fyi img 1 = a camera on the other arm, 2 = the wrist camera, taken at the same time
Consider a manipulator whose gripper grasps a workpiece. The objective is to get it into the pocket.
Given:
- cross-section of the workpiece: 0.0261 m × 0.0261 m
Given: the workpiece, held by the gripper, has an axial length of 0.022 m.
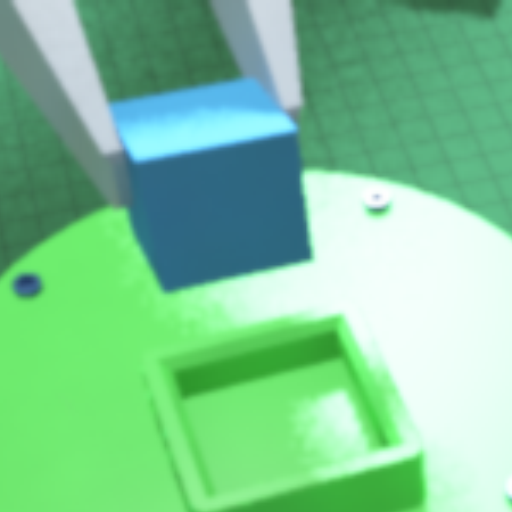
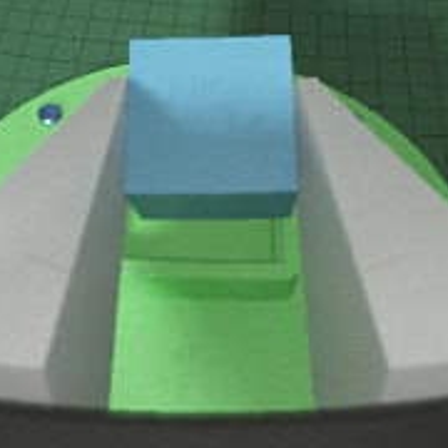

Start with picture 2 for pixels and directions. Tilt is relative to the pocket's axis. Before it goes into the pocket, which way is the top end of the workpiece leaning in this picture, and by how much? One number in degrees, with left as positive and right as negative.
3°

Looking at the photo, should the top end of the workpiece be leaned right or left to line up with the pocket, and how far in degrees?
Right, 3°

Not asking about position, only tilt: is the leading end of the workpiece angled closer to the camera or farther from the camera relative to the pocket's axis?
farther

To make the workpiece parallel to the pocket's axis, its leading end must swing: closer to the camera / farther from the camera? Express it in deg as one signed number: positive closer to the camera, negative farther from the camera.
15

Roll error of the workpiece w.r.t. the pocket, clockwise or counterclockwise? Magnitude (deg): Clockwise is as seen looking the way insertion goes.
counterclockwise, 2°

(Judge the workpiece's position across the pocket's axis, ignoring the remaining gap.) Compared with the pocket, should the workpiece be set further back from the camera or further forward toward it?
Further back

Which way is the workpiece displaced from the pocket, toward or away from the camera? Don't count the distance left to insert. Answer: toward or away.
toward

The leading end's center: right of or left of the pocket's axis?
right

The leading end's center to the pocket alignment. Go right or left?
left

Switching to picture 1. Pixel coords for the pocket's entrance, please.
(278, 401)

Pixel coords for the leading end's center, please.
(221, 248)

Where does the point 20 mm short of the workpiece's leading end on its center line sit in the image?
(199, 128)

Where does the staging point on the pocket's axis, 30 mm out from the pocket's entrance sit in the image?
(255, 269)

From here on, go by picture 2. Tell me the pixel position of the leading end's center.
(215, 151)

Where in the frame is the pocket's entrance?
(197, 186)

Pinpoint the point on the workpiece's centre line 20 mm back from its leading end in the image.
(210, 116)

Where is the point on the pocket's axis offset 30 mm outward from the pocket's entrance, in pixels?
(195, 111)

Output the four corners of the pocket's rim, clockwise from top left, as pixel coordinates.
(128, 121), (271, 125), (274, 255), (113, 250)

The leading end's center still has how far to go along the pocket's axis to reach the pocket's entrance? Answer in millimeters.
29.3 mm

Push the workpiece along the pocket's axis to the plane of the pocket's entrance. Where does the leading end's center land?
(214, 219)

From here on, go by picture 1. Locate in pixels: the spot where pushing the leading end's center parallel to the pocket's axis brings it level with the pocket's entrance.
(246, 376)
